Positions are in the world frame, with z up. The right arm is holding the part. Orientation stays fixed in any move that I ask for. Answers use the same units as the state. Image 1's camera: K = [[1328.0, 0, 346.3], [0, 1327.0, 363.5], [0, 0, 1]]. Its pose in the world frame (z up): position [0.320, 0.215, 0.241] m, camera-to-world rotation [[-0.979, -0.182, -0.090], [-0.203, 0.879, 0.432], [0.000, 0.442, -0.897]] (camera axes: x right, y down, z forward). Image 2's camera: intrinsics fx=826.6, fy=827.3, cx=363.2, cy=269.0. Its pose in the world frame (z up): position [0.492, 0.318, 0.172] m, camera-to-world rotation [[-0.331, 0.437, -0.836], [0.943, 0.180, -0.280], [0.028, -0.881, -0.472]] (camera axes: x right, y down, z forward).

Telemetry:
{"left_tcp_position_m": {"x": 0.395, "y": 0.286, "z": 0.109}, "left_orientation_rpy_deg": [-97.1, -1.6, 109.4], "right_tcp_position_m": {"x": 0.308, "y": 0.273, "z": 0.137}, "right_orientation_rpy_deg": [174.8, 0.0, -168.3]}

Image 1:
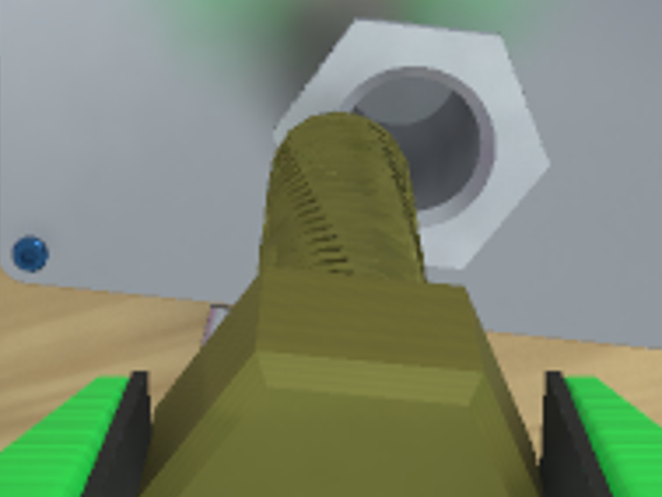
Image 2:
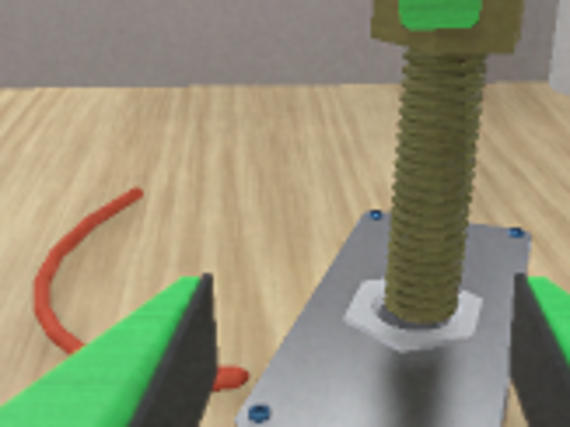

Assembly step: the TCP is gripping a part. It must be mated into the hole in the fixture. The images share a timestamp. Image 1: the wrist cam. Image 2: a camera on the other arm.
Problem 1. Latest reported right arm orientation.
[174.8, 0.0, -168.3]
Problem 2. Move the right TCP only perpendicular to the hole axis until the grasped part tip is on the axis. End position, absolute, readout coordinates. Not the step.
{"x": 0.298, "y": 0.269, "z": 0.137}
